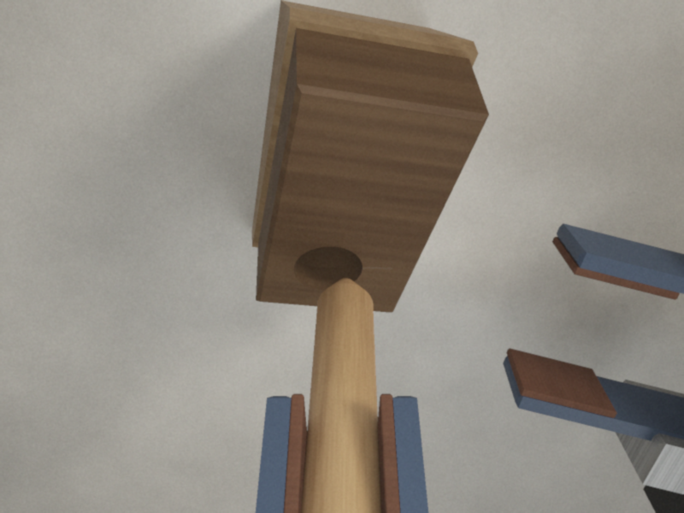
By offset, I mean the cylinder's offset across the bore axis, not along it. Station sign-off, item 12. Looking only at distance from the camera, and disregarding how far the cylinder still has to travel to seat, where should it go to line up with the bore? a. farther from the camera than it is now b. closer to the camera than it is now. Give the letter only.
b
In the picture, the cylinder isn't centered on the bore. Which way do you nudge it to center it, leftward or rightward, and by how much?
Leftward, 3.7 mm
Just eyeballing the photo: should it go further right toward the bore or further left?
It should go further left.
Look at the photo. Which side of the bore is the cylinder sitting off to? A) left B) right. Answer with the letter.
B
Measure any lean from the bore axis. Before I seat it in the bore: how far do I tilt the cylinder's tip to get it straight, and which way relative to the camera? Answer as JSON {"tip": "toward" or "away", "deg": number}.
{"tip": "toward", "deg": 15}
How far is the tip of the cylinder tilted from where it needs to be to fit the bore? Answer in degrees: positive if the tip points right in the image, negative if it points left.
+4°
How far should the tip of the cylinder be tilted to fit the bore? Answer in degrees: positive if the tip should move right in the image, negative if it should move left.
-4°
